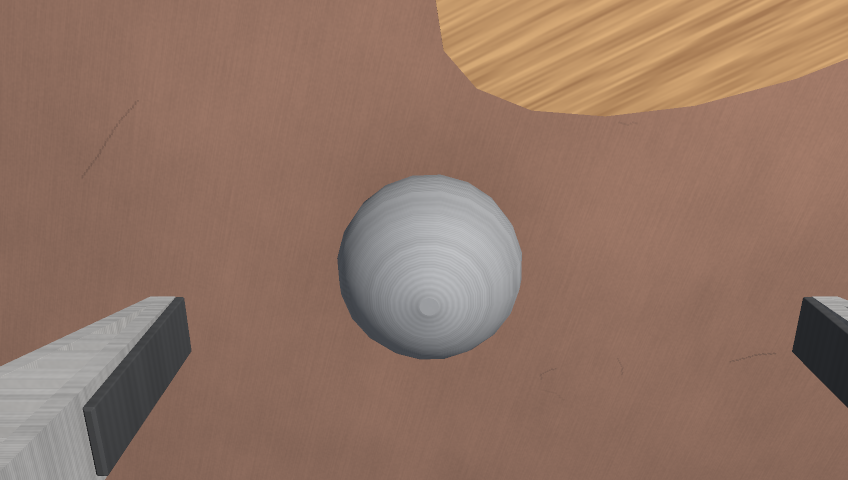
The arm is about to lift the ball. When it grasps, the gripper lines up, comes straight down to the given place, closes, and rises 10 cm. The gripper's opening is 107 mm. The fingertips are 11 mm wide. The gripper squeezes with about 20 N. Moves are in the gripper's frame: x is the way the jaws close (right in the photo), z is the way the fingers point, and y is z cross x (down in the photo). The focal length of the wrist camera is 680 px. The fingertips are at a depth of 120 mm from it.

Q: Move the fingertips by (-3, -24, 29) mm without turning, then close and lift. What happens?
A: The fingers miss it, and close on air.
